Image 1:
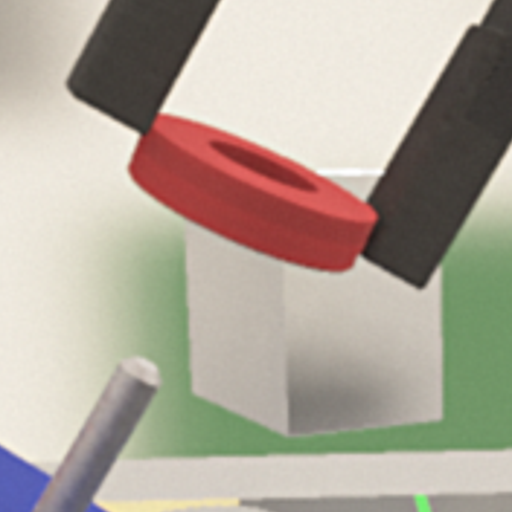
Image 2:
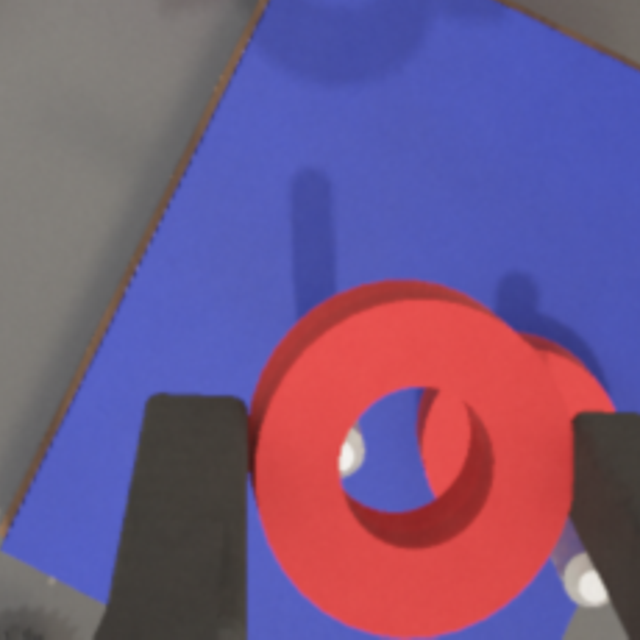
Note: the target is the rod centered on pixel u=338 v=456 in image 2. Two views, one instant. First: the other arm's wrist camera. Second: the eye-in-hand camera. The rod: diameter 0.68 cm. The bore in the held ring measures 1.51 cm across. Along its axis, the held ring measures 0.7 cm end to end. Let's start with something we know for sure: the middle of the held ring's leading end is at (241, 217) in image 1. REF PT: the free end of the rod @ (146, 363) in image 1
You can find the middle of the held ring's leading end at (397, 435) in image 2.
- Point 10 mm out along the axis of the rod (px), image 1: (180, 305)
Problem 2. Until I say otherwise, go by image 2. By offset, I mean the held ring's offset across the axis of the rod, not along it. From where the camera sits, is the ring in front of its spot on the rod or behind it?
in front
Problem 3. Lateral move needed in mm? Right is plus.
-7.0 mm
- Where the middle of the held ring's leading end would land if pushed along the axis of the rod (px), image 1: (137, 393)
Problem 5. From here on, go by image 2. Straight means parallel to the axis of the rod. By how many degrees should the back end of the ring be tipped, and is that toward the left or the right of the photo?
7.9°, toward the left.
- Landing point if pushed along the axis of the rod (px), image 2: (368, 336)
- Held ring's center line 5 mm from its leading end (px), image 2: (411, 457)
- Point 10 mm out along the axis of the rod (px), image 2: (345, 496)
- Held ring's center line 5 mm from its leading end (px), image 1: (256, 181)
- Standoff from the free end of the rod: 0.0272 m
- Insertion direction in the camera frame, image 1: [-0.52, 0.83, 0.22]
